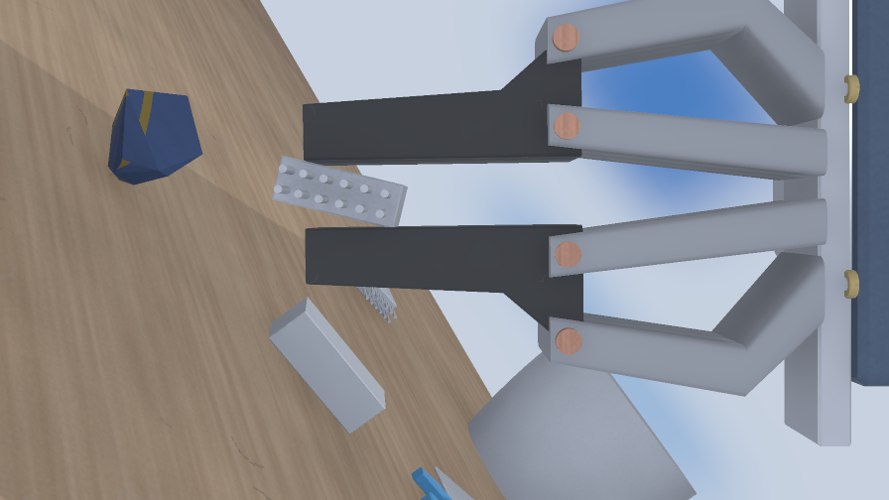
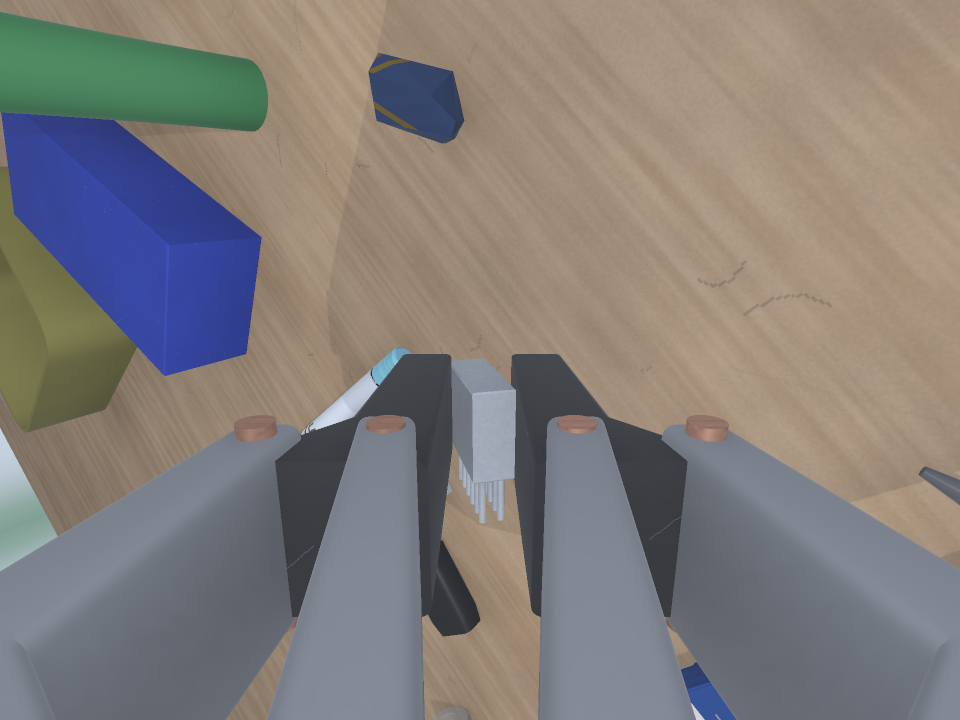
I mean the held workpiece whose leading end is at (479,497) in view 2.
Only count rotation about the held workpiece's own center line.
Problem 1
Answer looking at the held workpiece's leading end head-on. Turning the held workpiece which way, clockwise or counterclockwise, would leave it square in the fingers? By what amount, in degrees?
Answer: 14° counterclockwise
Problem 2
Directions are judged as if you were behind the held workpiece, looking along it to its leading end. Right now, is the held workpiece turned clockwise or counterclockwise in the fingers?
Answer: counterclockwise
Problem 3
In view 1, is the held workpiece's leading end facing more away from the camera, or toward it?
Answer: toward
